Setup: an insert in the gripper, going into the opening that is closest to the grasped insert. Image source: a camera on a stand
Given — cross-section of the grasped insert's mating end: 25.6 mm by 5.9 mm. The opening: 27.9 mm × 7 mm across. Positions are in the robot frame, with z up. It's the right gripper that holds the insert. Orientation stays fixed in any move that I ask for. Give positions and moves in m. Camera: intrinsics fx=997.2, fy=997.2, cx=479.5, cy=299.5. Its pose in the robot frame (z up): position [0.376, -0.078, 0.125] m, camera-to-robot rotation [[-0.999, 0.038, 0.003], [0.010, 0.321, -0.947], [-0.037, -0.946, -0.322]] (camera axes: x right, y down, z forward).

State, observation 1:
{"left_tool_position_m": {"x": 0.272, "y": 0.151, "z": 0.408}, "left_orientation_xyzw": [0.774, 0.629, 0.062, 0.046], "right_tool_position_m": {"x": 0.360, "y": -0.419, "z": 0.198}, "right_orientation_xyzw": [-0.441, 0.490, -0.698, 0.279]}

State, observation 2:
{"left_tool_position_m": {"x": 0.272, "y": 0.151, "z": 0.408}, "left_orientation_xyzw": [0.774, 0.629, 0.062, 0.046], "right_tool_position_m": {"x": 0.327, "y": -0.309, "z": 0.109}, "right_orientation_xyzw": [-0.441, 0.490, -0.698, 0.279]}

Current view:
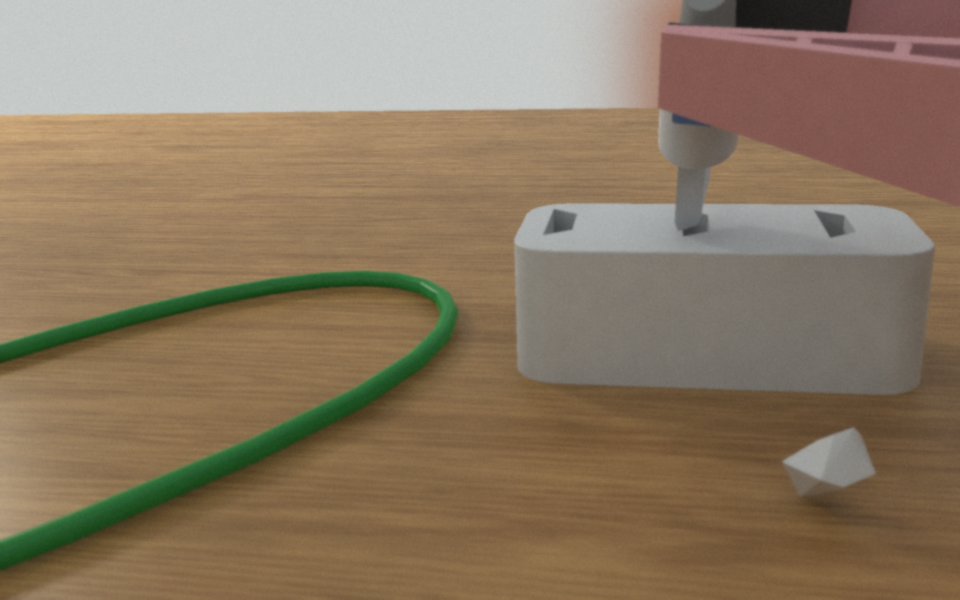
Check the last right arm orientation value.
[-0.441, 0.490, -0.698, 0.279]
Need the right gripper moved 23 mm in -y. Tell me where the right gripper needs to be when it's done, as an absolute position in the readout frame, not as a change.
{"x": 0.327, "y": -0.332, "z": 0.109}
